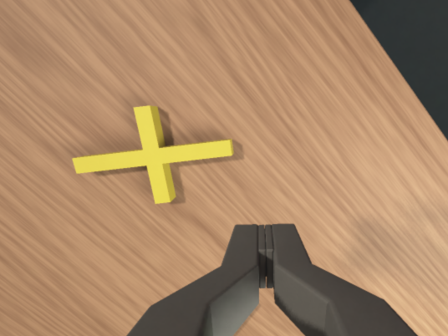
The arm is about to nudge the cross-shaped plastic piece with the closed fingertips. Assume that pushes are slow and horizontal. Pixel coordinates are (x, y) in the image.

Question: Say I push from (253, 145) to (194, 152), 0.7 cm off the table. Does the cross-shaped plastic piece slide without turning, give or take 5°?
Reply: Yes.
